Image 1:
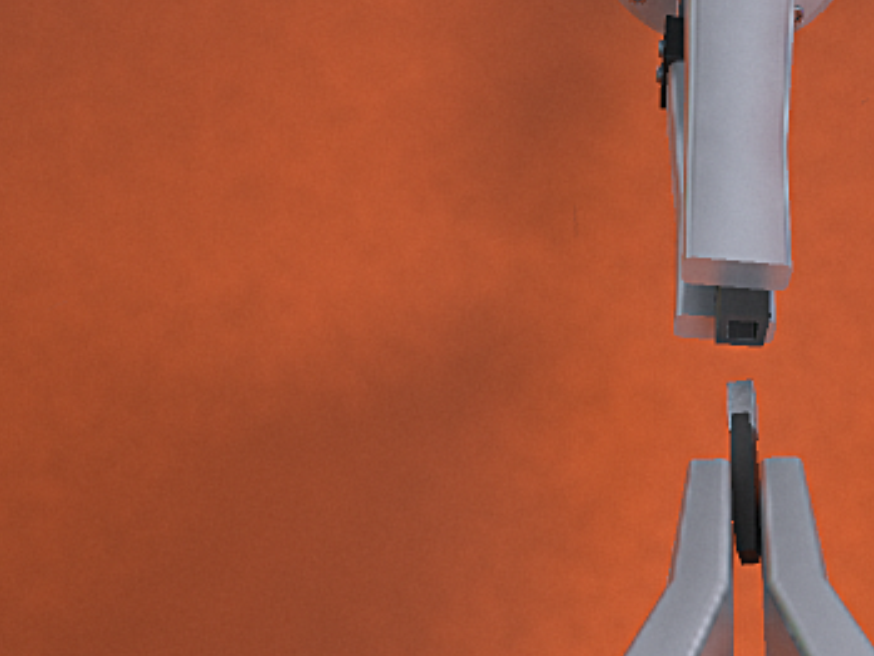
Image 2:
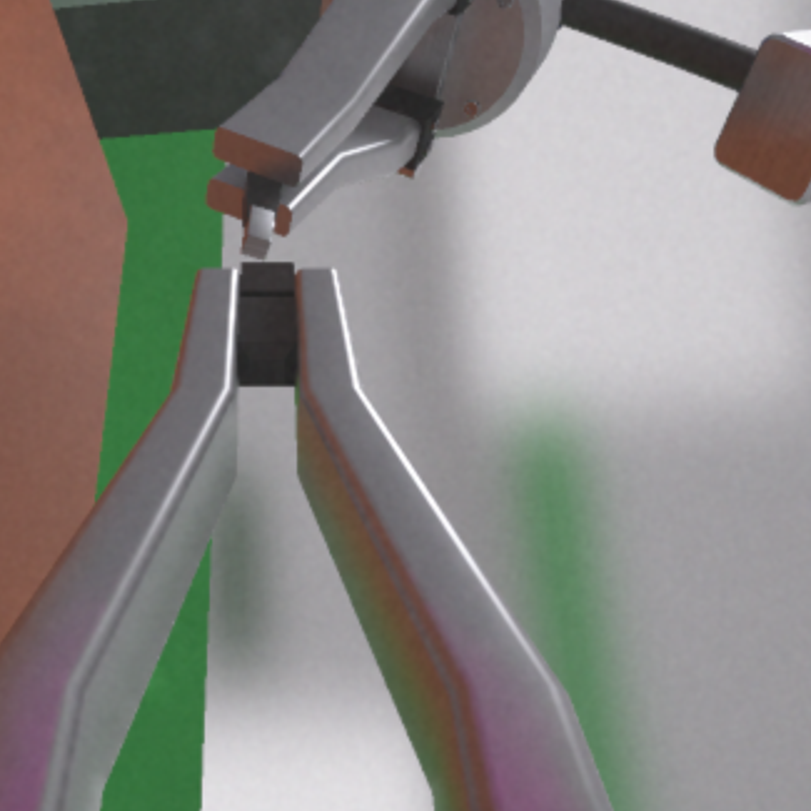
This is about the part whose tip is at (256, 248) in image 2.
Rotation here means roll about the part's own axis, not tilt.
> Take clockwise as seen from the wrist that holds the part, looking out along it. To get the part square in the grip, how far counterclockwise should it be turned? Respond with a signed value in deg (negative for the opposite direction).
-9

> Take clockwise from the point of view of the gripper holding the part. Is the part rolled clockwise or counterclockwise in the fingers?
Counterclockwise
